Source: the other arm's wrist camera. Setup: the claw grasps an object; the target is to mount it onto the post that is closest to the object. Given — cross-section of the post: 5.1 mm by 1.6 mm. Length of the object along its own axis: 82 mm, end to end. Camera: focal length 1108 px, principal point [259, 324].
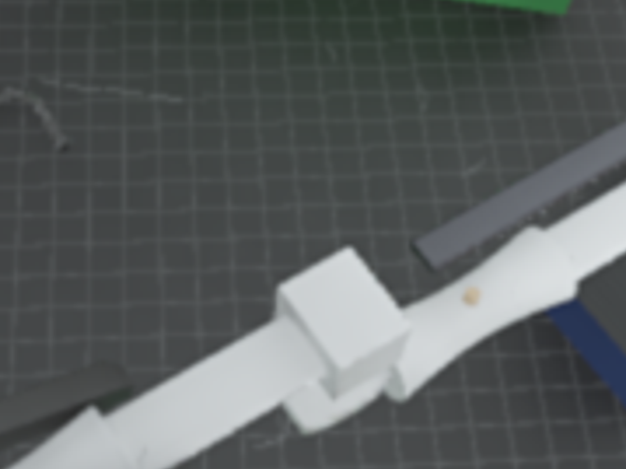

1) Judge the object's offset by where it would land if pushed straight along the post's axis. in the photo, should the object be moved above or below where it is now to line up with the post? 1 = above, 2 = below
1
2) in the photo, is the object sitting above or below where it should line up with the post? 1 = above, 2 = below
2
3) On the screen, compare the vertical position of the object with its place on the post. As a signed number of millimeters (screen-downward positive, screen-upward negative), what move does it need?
-2 mm
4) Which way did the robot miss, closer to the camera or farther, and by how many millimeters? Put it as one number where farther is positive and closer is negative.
+3 mm
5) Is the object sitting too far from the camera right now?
Yes
